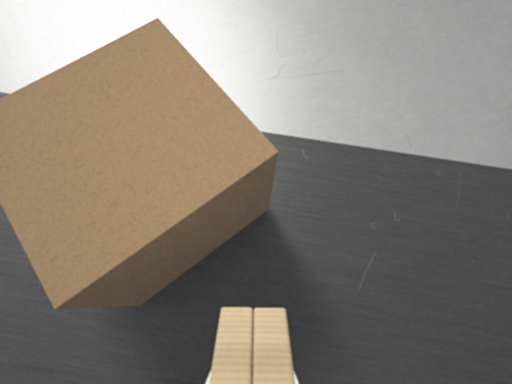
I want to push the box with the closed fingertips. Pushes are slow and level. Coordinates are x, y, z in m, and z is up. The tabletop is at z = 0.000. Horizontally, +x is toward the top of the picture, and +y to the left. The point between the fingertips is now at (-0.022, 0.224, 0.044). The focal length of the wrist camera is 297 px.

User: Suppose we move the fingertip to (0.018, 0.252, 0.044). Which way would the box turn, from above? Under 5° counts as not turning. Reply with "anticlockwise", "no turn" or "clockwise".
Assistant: no turn

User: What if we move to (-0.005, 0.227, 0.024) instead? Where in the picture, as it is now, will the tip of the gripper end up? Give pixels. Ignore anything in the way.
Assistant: (247, 272)

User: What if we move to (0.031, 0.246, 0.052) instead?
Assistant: (197, 170)

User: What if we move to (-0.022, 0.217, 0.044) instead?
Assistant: (272, 316)

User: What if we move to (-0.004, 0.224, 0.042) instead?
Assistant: (253, 266)

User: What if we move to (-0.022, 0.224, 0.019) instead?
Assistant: (253, 313)
